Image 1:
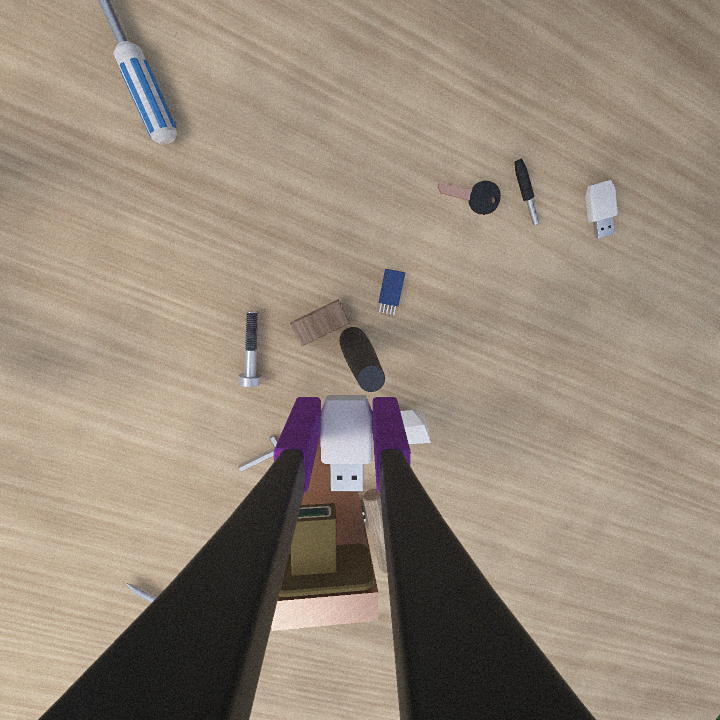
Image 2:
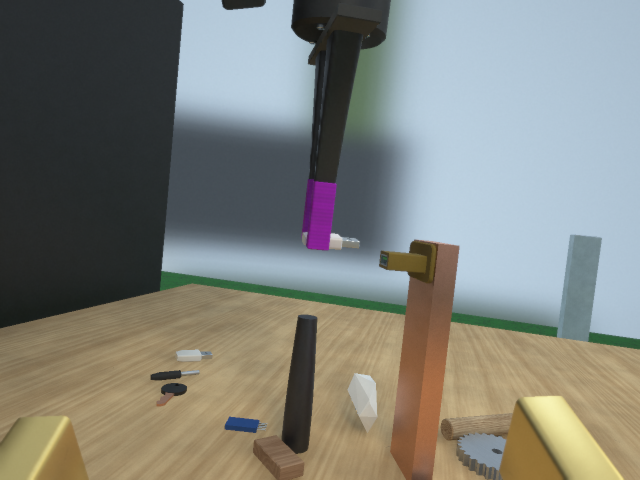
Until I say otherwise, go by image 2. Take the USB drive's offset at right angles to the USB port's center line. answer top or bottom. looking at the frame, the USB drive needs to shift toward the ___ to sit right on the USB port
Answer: bottom
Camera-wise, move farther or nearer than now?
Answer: Nearer
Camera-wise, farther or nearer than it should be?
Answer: Farther
